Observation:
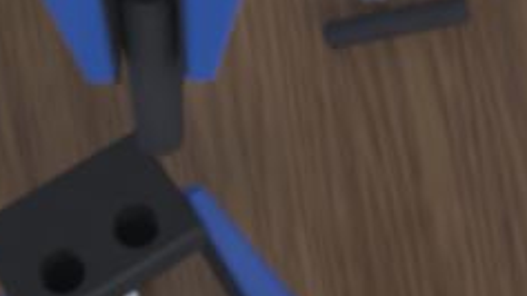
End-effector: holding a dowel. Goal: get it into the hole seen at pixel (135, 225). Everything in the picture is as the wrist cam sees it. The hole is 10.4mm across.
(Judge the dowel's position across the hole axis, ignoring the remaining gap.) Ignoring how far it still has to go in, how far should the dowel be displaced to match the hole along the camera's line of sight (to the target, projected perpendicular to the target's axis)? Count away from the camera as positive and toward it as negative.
-13.4 mm

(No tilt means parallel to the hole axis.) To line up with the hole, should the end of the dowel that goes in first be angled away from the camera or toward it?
away

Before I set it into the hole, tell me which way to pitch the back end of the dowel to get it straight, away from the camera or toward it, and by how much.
Toward the camera by 4°

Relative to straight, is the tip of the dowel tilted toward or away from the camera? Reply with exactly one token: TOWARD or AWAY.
TOWARD

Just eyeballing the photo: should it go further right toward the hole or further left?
It should go further left.

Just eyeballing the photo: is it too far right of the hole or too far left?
It's too far right.

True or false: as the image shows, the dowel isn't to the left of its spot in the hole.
True
